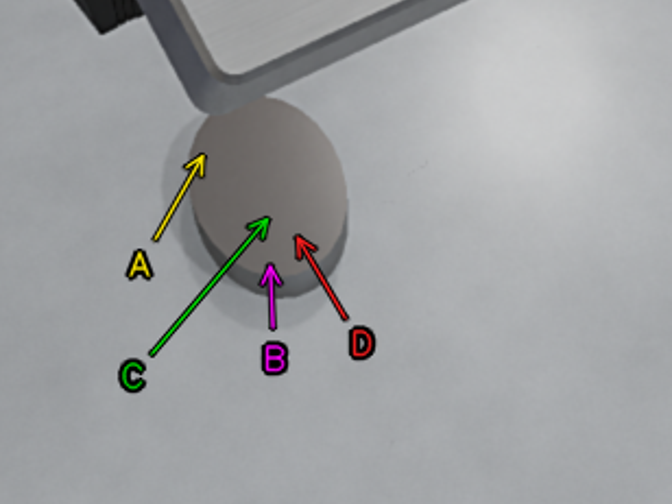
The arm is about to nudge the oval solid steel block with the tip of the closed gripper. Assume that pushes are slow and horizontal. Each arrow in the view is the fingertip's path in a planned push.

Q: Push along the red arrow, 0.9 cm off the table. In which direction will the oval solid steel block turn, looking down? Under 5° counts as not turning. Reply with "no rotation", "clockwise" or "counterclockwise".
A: no rotation
